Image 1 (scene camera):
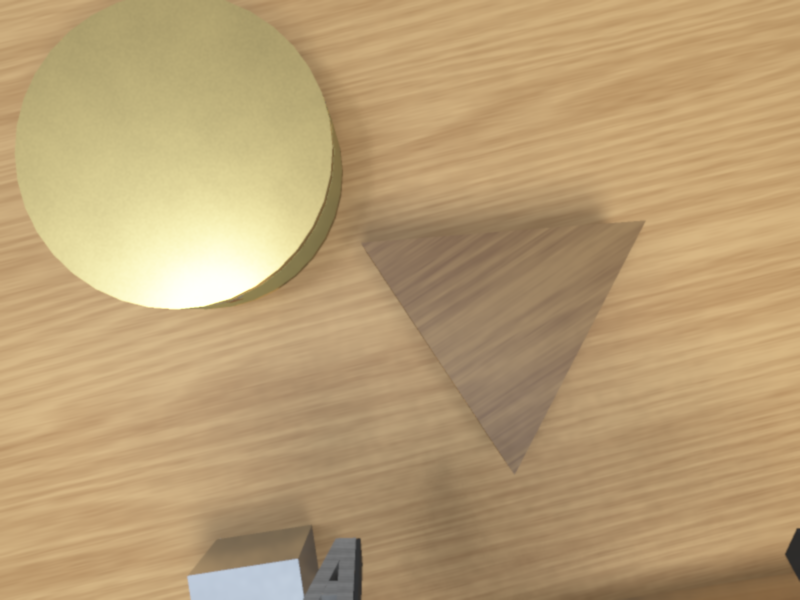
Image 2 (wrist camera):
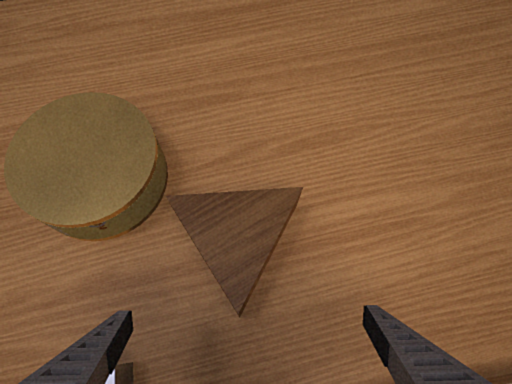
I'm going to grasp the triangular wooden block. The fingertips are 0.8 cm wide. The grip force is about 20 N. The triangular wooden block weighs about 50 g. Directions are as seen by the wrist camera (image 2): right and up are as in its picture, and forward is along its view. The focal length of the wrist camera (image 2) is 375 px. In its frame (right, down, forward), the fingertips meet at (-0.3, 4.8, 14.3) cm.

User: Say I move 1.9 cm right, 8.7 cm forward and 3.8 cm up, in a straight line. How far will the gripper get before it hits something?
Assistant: About 6.4 cm
